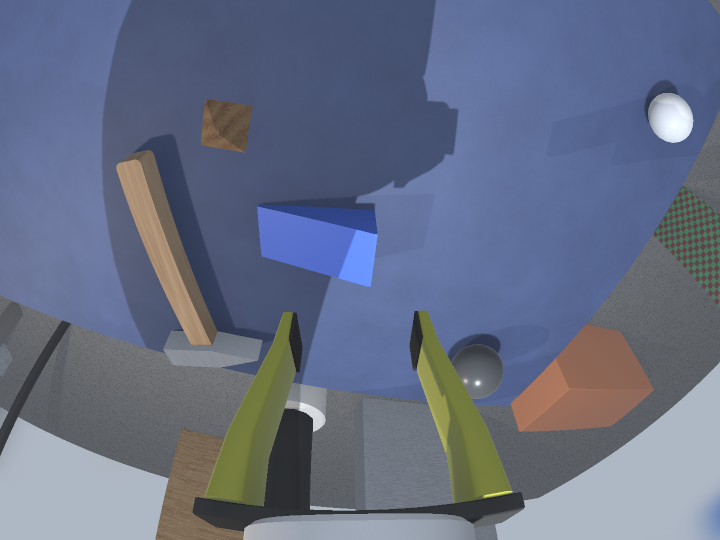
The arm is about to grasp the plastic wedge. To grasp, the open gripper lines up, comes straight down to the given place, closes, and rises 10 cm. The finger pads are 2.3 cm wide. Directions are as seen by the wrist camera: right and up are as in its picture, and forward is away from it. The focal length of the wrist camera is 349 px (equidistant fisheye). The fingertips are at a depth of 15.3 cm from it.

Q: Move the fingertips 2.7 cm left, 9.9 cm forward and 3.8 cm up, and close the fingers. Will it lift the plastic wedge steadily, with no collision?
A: No

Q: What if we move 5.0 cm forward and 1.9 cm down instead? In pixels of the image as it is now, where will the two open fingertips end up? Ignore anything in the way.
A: [314, 348] and [398, 346]

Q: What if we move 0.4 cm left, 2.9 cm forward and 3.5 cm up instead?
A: [301, 254] and [396, 253]
